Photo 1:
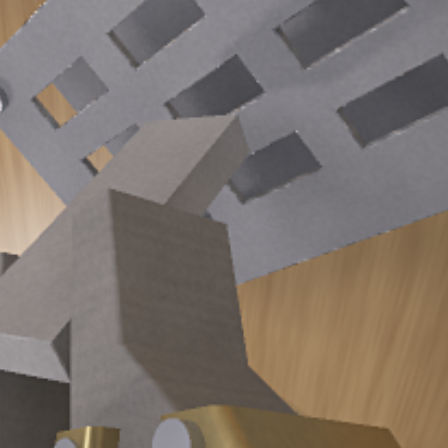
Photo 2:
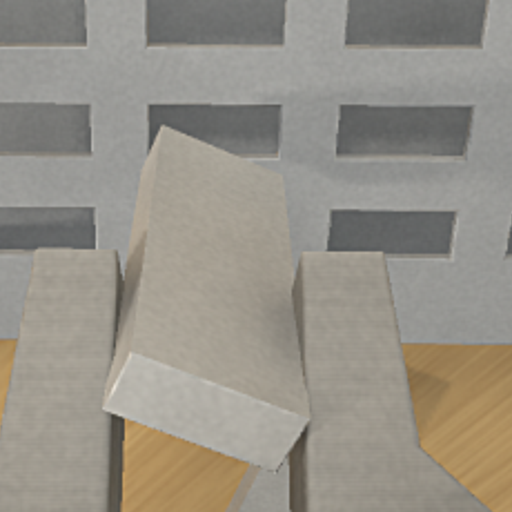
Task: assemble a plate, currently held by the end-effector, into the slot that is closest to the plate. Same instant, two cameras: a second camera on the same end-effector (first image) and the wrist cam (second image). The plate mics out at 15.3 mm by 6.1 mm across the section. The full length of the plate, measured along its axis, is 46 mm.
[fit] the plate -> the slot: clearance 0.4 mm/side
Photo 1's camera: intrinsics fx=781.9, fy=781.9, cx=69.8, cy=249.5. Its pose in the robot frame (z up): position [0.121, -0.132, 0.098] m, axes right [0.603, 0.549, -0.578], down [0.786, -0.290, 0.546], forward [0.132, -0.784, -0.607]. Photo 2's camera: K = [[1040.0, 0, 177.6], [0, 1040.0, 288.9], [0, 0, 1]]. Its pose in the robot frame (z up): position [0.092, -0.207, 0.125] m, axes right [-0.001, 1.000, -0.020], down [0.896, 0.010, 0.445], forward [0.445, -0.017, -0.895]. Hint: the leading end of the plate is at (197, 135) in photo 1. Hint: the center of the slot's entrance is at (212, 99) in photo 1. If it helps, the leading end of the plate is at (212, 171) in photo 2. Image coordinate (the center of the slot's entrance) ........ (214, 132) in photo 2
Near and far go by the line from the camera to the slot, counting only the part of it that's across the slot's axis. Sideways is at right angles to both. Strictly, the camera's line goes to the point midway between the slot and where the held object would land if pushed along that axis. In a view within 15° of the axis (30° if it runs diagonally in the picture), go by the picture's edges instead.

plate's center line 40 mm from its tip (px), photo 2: (207, 369)

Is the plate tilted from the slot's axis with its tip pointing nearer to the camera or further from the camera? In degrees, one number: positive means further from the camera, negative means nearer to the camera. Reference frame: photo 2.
0
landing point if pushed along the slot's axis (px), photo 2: (211, 147)
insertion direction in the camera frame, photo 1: [0.53, -0.60, 0.60]

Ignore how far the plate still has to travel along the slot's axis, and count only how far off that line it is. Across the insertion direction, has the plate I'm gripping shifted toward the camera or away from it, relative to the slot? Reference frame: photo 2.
It has shifted away from the camera.

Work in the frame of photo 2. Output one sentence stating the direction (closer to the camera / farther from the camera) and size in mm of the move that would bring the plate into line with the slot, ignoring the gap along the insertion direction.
Move it 1.9 mm closer to the camera.
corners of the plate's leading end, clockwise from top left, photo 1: (147, 120), (238, 113), (250, 151), (160, 155)
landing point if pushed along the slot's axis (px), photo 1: (218, 110)
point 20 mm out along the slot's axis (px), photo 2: (216, 204)
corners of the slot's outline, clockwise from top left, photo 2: (148, 105), (281, 106), (278, 159), (149, 158)
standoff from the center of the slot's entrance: 7.4 mm
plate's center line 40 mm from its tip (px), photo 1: (42, 317)

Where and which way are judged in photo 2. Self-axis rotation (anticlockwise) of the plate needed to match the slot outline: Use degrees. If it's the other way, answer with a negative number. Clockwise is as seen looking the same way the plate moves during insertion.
23

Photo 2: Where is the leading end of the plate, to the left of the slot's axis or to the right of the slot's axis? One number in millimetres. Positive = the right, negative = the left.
-0.4

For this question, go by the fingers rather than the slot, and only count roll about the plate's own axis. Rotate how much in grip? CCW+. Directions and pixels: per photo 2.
+23°

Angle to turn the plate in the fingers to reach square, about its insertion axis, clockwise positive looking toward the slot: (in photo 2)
-23°
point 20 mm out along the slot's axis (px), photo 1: (148, 171)
